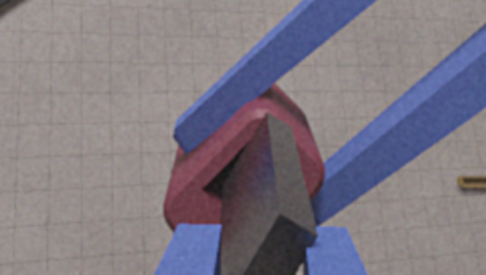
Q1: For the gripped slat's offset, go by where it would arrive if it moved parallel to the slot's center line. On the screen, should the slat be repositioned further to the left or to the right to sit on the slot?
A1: It should be repositioned further to the left.
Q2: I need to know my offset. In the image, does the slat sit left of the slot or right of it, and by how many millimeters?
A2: Right of it, 3 mm
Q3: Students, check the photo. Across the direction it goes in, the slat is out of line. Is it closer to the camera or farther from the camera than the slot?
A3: Closer
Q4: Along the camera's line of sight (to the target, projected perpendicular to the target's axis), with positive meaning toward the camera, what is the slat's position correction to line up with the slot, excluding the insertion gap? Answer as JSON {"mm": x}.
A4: {"mm": -3}
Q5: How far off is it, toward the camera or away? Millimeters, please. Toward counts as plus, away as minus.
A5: +3 mm
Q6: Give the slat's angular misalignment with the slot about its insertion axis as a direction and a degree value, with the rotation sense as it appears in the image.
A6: anticlockwise 14 deg
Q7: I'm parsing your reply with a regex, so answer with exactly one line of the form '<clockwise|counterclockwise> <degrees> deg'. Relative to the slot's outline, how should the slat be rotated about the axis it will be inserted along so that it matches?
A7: clockwise 14 deg
